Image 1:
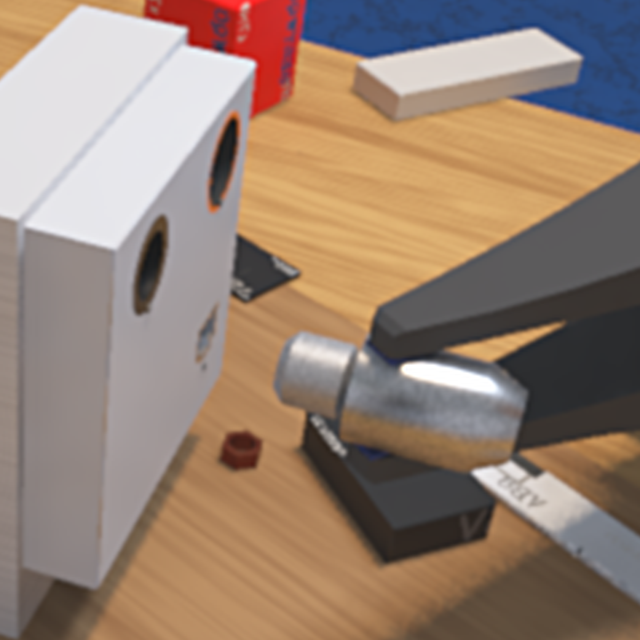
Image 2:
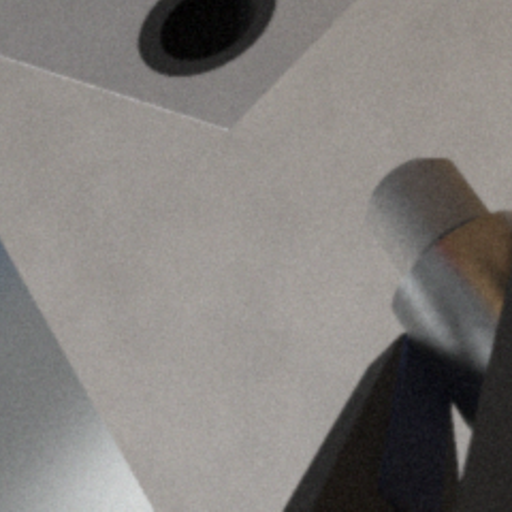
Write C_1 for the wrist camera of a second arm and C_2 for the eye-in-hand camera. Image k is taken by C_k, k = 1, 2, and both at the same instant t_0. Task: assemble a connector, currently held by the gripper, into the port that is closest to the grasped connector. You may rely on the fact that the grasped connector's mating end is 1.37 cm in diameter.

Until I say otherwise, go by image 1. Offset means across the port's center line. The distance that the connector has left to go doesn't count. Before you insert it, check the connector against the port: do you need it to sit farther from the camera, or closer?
Farther

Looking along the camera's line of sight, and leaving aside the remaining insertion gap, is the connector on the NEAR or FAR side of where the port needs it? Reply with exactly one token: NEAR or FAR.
NEAR

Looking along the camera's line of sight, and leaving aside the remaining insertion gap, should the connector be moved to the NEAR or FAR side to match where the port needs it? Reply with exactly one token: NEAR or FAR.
FAR

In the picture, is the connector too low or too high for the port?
It's too low in the picture.
